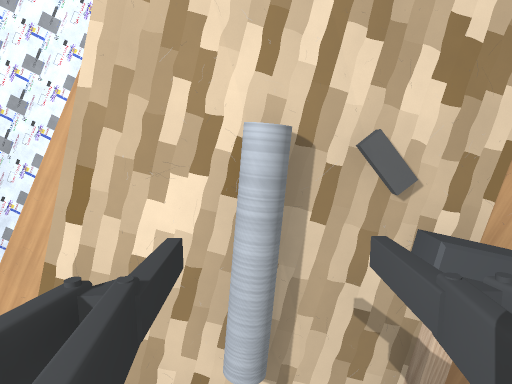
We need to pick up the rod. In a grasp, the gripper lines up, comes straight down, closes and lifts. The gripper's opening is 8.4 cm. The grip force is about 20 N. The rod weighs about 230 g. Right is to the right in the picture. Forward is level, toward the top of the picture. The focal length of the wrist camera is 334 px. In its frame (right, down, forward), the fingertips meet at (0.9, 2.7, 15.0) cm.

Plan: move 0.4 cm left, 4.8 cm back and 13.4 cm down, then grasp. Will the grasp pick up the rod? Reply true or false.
true

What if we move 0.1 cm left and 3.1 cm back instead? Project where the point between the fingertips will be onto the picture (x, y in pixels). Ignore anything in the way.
(273, 317)

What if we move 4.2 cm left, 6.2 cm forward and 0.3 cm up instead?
(177, 108)
